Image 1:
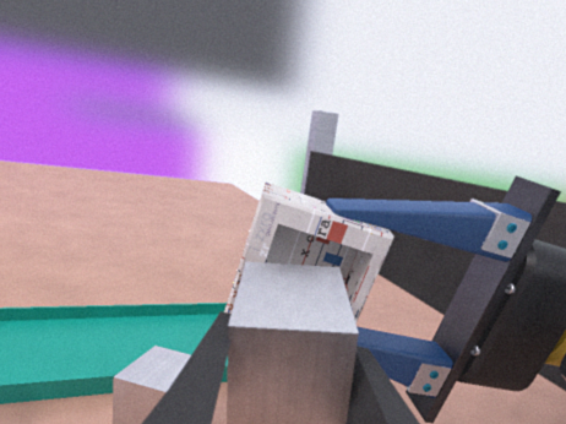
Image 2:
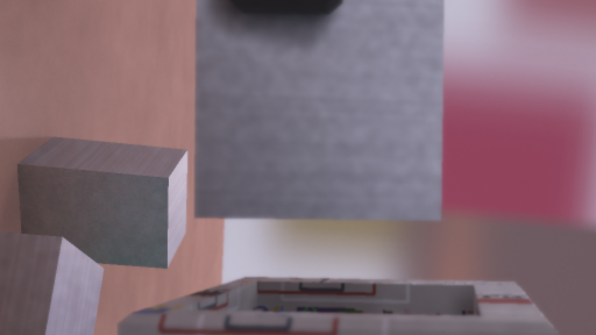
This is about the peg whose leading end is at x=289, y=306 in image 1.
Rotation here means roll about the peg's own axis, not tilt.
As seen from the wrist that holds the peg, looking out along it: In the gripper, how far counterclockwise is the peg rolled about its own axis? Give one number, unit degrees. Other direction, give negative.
12.2
